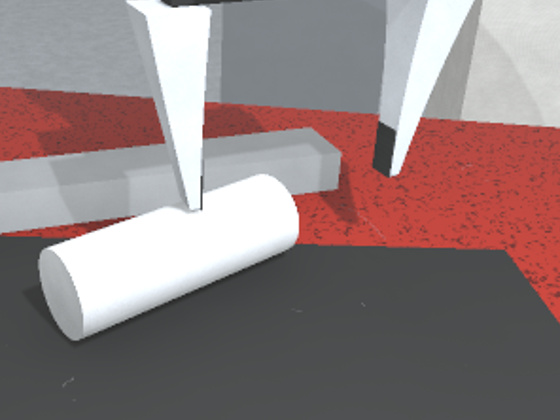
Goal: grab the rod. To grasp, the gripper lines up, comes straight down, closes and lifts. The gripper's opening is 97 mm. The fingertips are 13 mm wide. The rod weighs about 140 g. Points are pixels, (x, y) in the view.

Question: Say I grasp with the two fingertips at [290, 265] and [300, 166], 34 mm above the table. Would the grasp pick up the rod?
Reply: No
